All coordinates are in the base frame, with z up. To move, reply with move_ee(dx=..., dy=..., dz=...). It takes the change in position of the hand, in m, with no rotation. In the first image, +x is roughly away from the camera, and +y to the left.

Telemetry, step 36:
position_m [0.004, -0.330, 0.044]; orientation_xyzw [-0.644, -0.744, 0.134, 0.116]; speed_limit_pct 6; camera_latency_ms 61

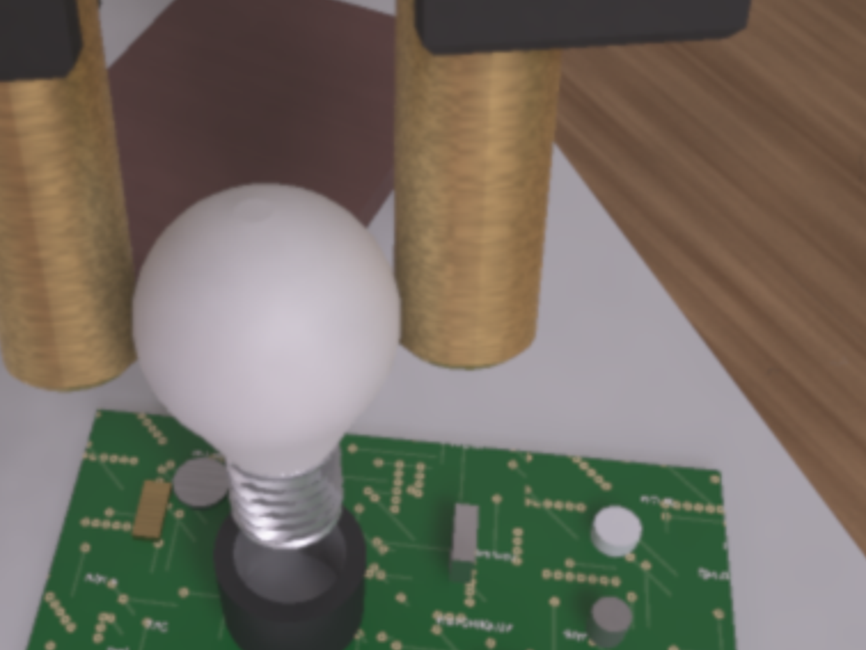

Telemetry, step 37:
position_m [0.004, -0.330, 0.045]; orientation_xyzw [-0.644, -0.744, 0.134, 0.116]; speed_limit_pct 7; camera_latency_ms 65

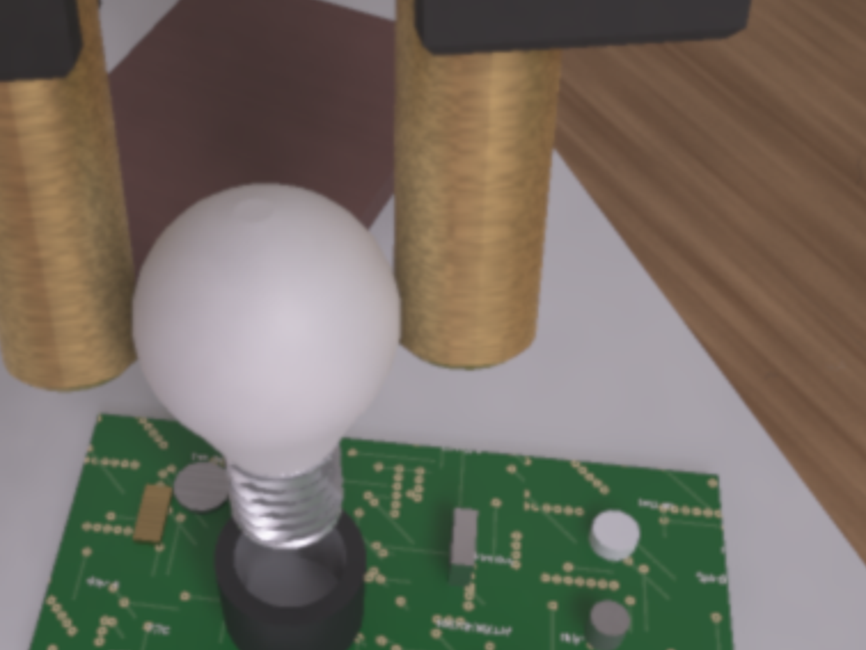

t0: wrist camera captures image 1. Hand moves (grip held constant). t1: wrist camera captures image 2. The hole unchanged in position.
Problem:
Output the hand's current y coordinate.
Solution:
-0.330 m

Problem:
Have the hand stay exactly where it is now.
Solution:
move_ee(dx=0.000, dy=0.000, dz=0.000)

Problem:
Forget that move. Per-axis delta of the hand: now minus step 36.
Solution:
[0.000, 0.000, 0.001]
